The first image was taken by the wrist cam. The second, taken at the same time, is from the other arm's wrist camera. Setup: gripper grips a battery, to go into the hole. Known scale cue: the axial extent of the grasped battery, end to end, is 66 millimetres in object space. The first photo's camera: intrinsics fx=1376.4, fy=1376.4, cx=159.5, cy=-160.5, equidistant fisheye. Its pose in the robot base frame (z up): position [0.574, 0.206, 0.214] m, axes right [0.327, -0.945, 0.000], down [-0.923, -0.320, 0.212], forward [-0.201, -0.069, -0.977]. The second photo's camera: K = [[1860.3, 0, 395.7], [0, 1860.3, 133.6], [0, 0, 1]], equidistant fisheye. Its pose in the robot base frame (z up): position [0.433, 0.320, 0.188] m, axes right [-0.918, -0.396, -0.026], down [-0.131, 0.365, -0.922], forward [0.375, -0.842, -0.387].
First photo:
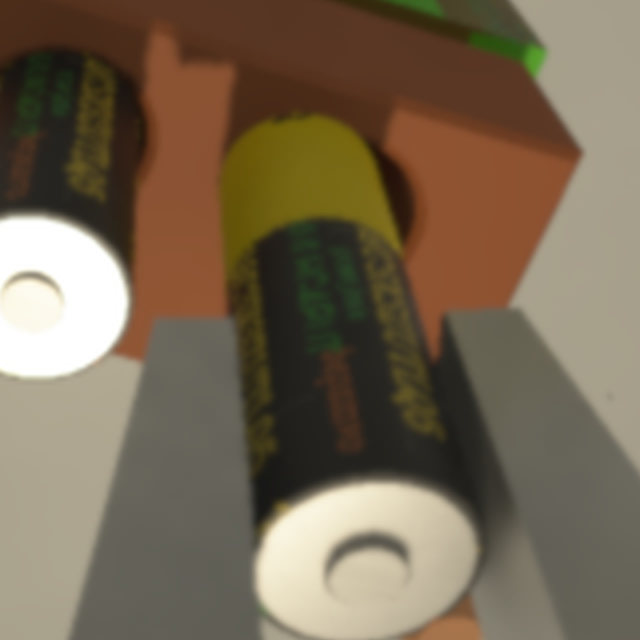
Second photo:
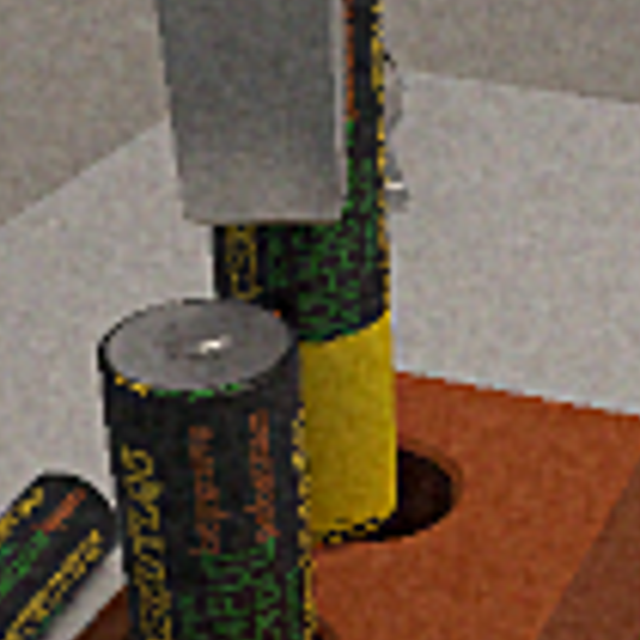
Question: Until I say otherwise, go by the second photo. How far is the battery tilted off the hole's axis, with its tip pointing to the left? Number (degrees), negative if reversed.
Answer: 0
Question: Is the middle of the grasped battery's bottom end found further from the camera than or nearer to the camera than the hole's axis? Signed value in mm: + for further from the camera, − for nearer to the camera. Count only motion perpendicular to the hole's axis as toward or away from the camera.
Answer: -4
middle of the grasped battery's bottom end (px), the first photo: (297, 184)
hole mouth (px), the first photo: (332, 219)
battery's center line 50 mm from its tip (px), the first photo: (345, 448)
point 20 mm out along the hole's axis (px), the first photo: (353, 308)
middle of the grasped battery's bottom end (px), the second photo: (314, 499)
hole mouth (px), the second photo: (364, 485)
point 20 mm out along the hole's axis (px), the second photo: (358, 330)
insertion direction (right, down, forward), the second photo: [0.03, 0.92, 0.39]
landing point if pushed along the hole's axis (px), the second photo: (315, 505)
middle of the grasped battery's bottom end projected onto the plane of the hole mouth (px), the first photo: (296, 181)
